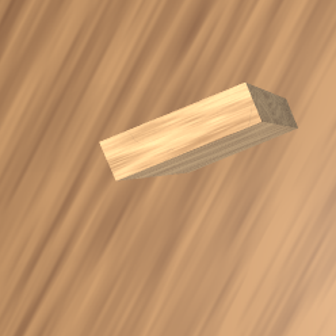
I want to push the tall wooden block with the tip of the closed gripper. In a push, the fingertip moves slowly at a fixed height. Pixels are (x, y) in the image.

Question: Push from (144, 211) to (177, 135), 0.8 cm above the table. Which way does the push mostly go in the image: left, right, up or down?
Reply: up

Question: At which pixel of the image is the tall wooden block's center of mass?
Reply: (212, 134)

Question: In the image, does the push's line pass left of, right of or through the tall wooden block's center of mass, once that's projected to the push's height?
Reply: Left of it

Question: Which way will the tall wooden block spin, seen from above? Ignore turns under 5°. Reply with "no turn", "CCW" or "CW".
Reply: CW
